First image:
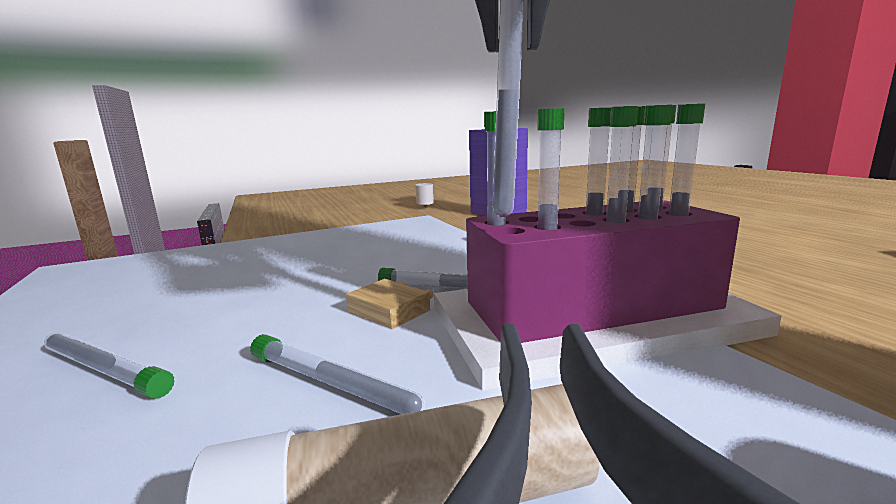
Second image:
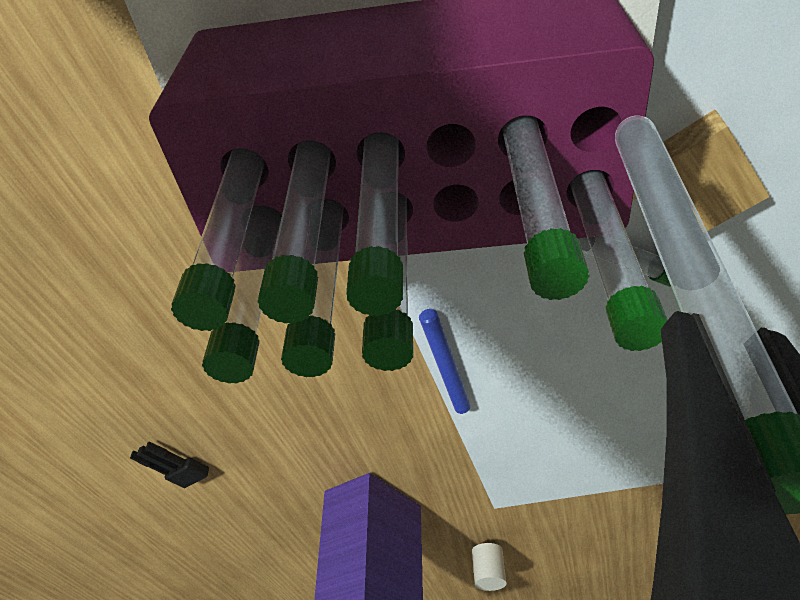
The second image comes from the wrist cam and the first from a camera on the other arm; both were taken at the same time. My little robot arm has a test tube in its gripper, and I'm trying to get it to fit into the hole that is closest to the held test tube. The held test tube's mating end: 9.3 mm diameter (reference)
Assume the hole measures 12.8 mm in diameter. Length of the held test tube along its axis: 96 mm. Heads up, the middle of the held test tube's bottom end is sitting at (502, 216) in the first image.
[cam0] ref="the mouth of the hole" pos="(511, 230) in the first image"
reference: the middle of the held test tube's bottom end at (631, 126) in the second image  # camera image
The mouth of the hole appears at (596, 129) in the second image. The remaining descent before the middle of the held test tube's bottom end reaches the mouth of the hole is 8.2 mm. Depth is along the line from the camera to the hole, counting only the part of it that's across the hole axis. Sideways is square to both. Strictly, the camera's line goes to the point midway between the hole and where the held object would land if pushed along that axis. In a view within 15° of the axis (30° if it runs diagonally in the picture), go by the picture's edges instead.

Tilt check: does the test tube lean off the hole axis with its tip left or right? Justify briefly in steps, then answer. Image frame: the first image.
Tip at (502, 216)
50 mm back along its center line: (507, 98)
If it were straight, that would be at (502, 98)
The difference has a component of 5.1 px right
At about 2.45 px/mm, that's 5.1 / 2.45 = 2.1 mm
Its tail end leans asin(2.1 / 50) = 2° that way, so its tip points left
=> Left
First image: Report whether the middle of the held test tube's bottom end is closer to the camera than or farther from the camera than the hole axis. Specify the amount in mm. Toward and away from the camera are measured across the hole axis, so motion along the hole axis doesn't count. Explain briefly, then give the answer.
The first image: tip at (502, 216), hole at (511, 230)
The second image: tip at (631, 126), hole at (596, 129)
Let g be the gap along the axis, d the offset away from the first image's camera, and s the offset to the right in the first image
s ≈ -3.8 mm
In the first image it looks 6.2 mm out along the axis: 0.97 g + 0.24 d = 6.2
In the second image it looks 7.5 mm across the axis (right is positive): -0.72 d - 0.7 s = 7.5
Solving: g = 8.1 mm, d = -6.7 mm
=> 6.7 mm closer
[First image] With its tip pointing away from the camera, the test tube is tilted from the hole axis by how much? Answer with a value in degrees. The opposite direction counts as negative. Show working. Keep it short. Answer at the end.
If it were straight, the test tube would be seen about 78° from end-on
It's seen about 78° from end-on
Its tail end leans 78 - 78 = 0°
=> 0
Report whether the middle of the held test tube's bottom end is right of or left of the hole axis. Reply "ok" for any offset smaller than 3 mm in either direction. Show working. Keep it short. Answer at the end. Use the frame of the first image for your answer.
Tip at (502, 216), hole at (511, 230)
Gap along the axis ≈ 8.2 mm
Pushed straight in, it lands at (502, 234)
Its miss has a component of 8.4 px left
Scale that way ≈ 2.2 px/mm
Offset = 8.4 / 2.2 = 3.8 mm
=> Left
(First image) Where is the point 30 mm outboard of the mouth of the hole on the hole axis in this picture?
(511, 165)
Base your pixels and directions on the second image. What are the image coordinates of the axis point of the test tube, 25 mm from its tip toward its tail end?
(657, 185)
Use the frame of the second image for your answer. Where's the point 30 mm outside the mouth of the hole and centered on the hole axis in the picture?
(625, 199)
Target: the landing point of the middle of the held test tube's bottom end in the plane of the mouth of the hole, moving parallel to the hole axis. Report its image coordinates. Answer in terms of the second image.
(622, 109)
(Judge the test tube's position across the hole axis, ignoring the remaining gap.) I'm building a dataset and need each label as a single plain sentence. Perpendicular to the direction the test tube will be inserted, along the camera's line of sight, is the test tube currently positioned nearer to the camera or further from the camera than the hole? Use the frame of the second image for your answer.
It is positioned nearer to the camera.
